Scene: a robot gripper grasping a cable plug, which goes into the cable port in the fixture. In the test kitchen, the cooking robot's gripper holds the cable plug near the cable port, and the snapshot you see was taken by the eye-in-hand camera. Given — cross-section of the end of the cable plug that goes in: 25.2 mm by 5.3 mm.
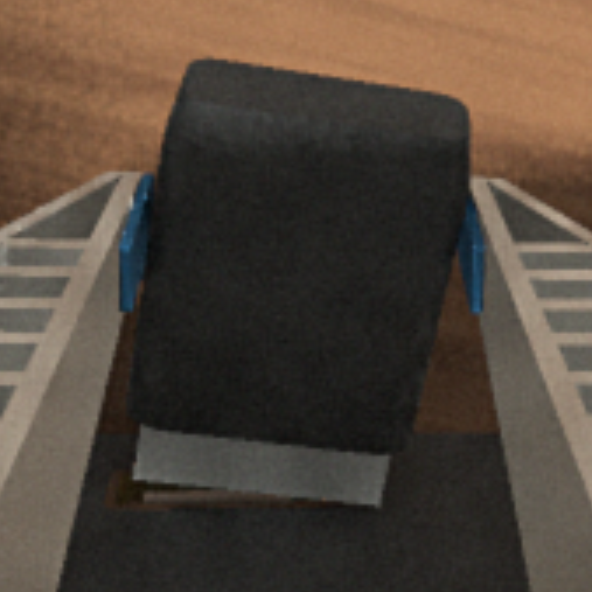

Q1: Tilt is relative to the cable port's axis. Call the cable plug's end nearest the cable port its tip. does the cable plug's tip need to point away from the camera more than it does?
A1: no
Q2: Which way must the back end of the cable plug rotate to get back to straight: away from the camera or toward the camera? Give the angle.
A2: Away from the camera, 10°
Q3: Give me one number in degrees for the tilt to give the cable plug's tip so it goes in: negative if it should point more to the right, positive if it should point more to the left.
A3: -8°
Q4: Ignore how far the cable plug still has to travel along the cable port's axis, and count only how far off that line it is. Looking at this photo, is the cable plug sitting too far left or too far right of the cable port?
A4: It's sitting too far right.
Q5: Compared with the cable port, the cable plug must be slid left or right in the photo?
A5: Left
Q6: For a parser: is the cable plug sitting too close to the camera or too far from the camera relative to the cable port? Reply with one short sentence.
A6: It is too close to the camera.
